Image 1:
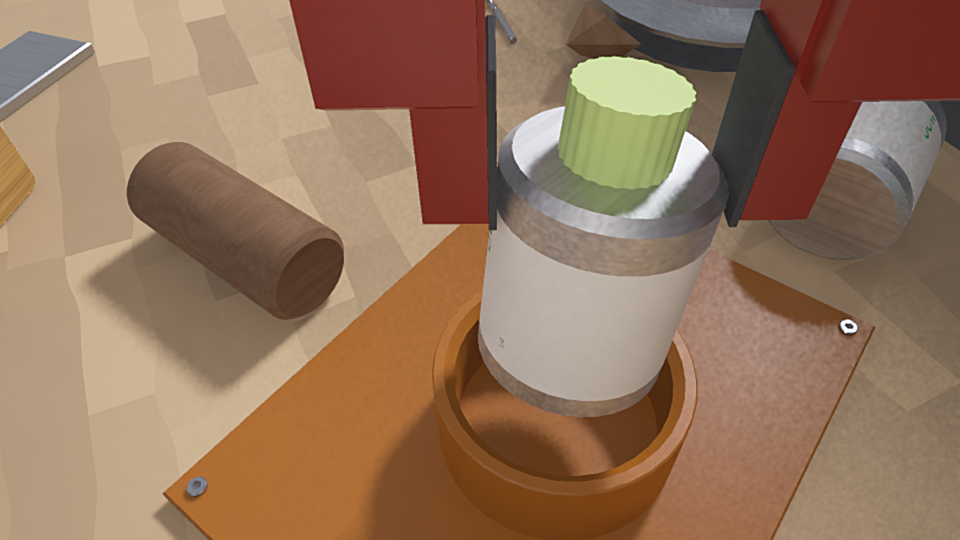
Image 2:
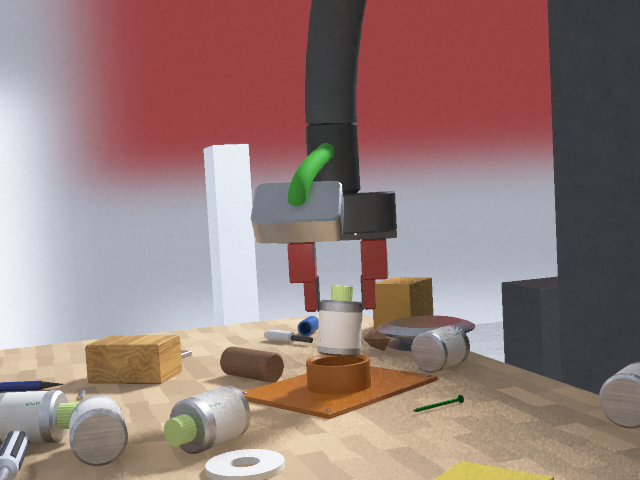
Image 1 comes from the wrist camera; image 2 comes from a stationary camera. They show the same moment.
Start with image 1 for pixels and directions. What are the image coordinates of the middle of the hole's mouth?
(563, 367)
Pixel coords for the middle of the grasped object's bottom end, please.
(567, 348)
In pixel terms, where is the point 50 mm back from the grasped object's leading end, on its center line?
(621, 128)
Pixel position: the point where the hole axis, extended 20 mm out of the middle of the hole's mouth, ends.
(571, 306)
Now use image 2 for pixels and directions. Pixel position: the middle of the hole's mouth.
(337, 359)
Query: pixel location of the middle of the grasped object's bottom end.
(338, 354)
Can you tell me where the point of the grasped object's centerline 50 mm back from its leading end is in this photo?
(341, 294)
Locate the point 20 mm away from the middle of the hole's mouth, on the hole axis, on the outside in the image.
(336, 335)
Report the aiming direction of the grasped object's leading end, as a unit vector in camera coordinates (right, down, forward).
[-0.06, 1.00, -0.04]
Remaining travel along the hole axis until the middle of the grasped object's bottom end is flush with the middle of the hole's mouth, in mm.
3.7 mm
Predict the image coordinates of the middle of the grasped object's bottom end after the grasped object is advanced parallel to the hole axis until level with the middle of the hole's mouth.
(338, 358)
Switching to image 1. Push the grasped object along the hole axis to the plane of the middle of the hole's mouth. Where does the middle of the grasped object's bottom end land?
(565, 358)
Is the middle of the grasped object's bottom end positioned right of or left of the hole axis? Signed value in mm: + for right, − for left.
0.3
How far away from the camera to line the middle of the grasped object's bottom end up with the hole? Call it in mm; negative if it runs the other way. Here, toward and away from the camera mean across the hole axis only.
-2.2
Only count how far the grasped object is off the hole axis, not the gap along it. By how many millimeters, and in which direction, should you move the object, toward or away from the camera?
2.2 mm toward the camera
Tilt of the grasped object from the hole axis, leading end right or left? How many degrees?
left, 4.3°
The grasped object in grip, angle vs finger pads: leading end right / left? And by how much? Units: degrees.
left, 5.7°
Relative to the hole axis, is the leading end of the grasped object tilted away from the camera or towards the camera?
towards
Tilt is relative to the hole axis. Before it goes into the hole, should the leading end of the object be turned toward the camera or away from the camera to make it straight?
away
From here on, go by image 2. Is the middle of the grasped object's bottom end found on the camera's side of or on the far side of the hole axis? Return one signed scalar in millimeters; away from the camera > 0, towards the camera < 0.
2.0
